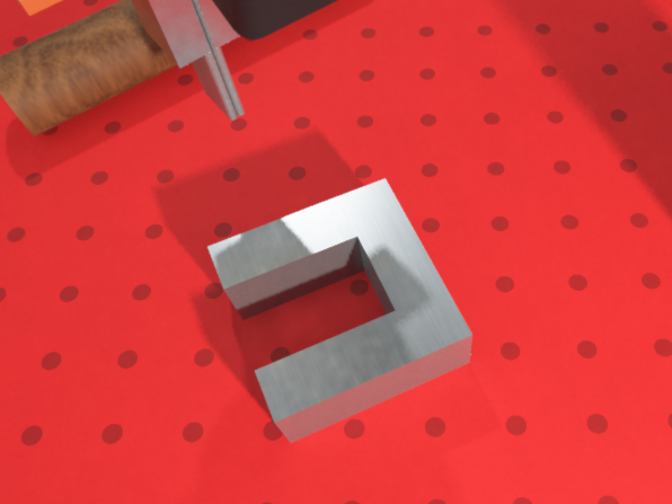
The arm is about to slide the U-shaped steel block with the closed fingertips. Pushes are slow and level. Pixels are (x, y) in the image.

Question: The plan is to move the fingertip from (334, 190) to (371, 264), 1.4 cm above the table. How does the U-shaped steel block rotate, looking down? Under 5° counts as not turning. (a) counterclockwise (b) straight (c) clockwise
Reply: c
